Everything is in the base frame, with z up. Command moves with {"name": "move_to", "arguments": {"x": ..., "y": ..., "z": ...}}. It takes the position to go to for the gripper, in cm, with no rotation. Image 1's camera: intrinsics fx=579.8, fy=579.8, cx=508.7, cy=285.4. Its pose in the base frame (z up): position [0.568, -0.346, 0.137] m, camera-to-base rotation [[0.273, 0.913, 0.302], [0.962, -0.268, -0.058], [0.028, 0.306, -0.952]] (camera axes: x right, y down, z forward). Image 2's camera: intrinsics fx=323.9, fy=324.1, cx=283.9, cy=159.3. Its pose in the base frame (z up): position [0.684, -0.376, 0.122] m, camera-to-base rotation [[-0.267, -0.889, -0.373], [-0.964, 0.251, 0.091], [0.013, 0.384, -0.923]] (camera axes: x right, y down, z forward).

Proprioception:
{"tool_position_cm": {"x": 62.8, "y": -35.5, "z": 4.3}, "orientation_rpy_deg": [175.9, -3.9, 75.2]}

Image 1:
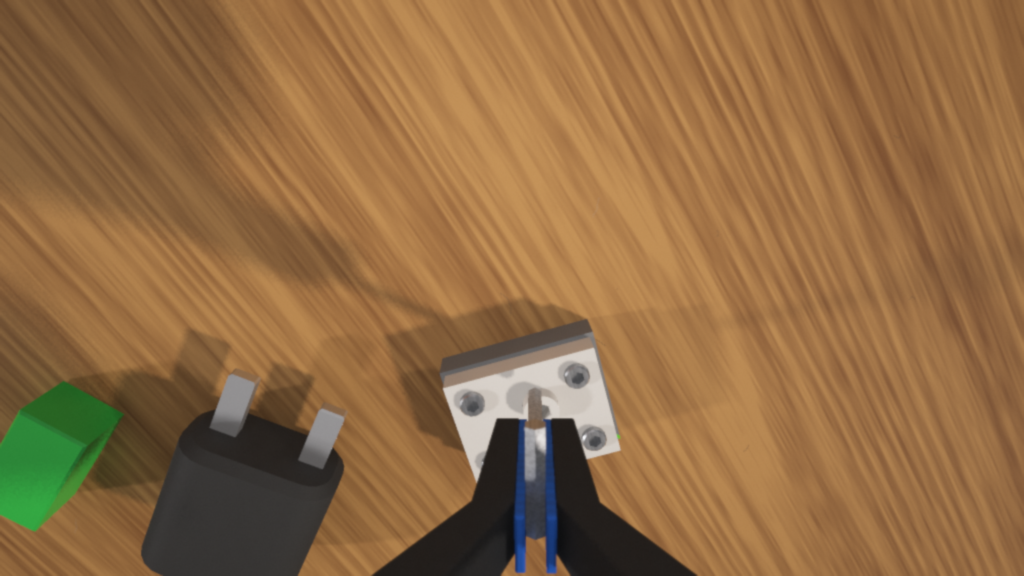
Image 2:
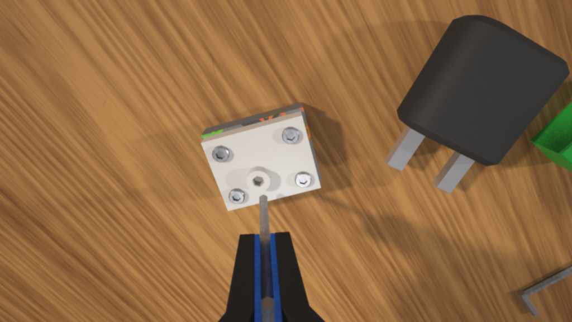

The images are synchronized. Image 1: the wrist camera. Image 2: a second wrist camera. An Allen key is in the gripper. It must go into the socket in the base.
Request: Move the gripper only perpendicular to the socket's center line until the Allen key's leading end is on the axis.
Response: {"name": "move_to", "arguments": {"x": 63.4, "y": -35.5, "z": 4.3}}
